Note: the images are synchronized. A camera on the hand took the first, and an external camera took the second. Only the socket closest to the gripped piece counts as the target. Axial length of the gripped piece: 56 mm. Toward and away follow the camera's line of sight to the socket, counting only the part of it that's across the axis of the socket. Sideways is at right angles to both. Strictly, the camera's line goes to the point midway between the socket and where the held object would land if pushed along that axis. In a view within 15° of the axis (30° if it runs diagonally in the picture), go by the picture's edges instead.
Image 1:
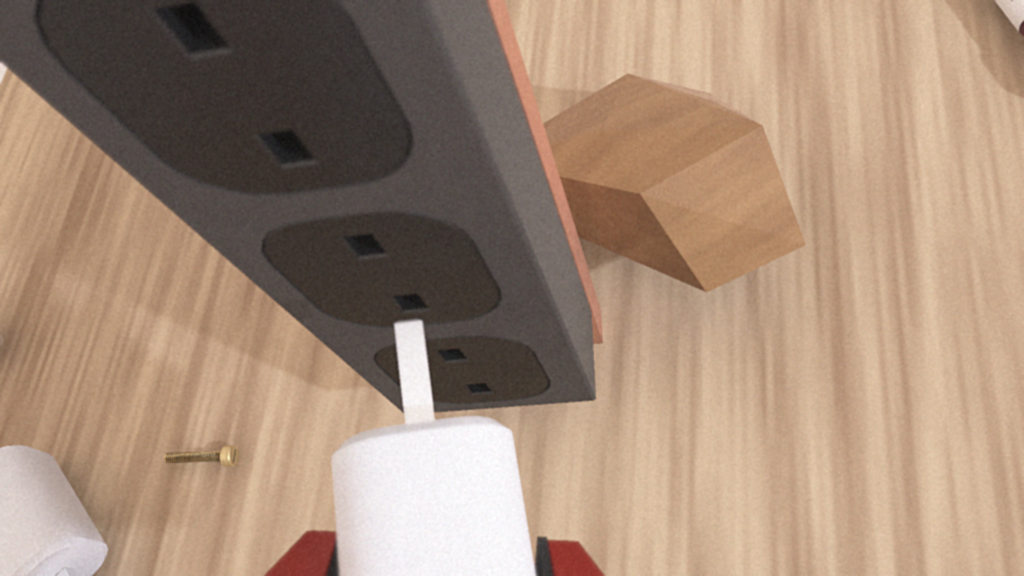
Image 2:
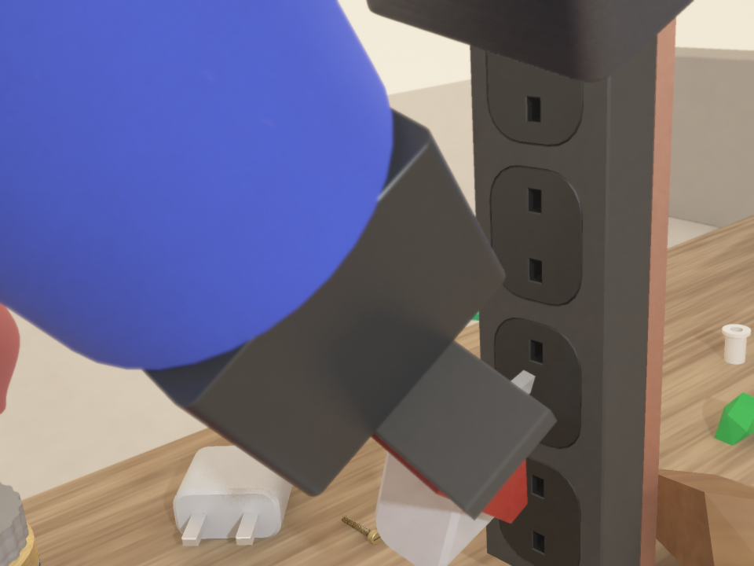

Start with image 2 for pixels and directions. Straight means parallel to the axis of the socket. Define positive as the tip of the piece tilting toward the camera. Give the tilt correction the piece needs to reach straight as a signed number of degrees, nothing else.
4.7
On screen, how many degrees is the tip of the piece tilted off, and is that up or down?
7.3°, up
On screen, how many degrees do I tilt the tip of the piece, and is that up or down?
7.3°, down
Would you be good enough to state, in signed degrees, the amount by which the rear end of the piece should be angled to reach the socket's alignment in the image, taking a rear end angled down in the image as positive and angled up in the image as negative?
-7.3°
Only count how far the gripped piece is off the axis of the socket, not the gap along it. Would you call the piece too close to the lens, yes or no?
Yes
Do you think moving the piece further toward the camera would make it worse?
Yes
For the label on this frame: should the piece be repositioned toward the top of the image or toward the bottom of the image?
Top
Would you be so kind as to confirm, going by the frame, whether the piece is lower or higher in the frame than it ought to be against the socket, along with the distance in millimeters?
Lower, 4.1 mm
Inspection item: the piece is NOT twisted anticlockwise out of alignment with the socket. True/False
True
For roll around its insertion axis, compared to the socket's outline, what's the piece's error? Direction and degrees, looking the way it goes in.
Clockwise 17.1°
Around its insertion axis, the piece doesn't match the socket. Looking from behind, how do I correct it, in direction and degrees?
Counter-clockwise by 17.1°
